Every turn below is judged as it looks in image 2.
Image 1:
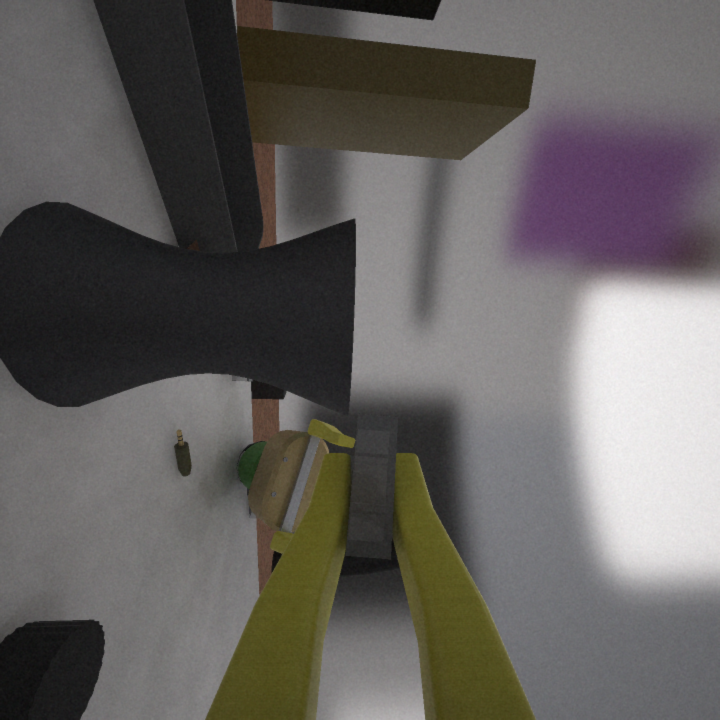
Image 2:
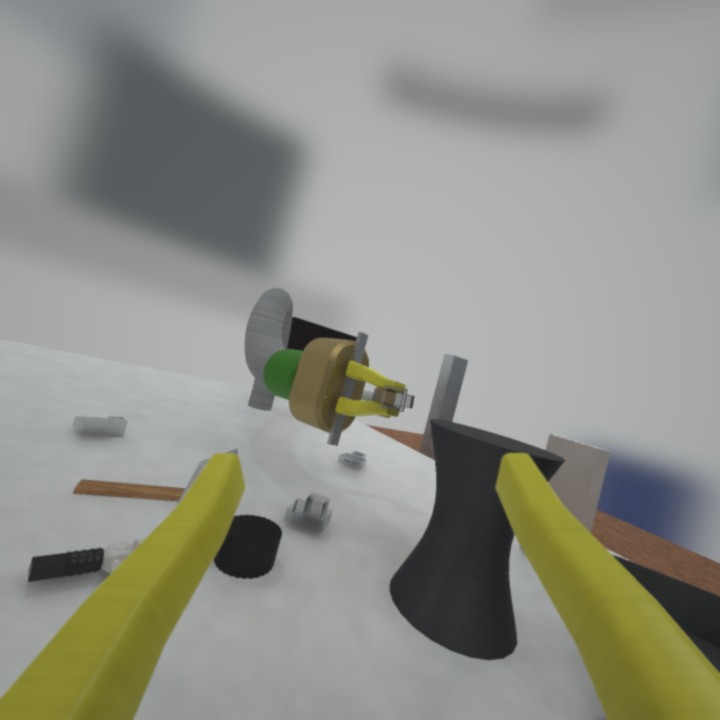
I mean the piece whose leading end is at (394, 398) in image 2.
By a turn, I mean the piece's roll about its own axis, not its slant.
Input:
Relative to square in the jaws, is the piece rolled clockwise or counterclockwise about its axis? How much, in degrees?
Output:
4.4° counterclockwise
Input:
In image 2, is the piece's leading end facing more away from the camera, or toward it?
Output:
toward
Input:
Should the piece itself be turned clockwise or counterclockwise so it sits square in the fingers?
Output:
clockwise
